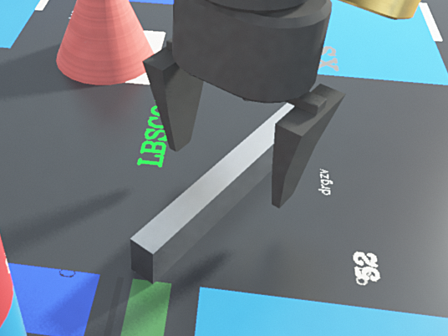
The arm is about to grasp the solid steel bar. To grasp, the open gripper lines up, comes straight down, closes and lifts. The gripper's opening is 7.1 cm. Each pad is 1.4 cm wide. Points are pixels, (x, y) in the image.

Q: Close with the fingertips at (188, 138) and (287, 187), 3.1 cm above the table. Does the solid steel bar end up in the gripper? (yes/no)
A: no
